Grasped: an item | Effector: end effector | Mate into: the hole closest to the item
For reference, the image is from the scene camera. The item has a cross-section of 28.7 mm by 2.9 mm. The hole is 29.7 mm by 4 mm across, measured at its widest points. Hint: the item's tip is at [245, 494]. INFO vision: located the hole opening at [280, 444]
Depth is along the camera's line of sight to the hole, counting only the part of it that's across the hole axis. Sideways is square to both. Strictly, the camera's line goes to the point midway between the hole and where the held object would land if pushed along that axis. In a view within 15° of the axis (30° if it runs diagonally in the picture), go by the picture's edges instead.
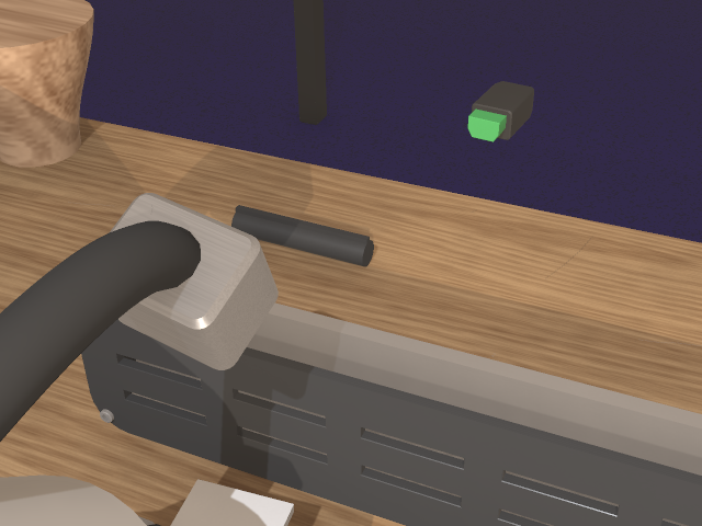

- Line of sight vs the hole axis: 52.4°
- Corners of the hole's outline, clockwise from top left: [236, 425], [326, 454], [327, 464], [237, 435]
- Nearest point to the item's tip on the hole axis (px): [246, 494]
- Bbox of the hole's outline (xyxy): [236, 425, 327, 464]
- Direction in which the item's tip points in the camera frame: [0.30, -0.56, 0.77]
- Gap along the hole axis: 21 mm
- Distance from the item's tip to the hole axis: 0 mm
